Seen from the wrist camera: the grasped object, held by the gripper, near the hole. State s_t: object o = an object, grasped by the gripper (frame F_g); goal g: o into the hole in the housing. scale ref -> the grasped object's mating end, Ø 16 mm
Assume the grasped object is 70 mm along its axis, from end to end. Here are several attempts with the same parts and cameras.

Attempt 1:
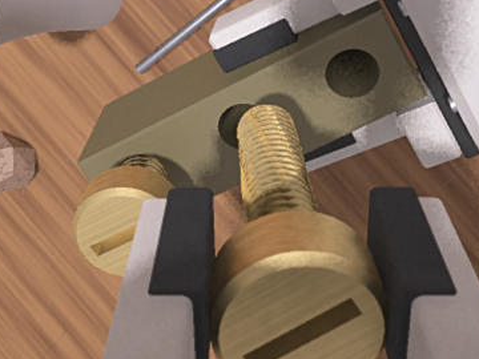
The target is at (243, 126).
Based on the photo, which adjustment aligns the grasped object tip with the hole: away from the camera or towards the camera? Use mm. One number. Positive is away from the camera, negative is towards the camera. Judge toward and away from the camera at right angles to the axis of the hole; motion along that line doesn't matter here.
13.5

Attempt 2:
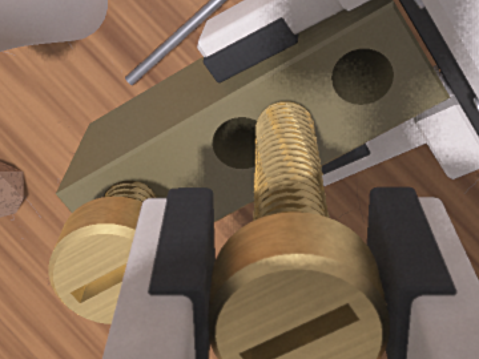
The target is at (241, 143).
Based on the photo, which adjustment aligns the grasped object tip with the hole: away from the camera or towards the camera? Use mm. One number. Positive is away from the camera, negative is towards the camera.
6.0

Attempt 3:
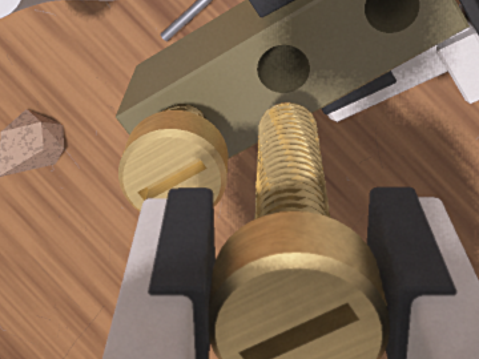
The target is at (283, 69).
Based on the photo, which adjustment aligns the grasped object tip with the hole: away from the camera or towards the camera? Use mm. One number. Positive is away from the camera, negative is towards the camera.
-4.2
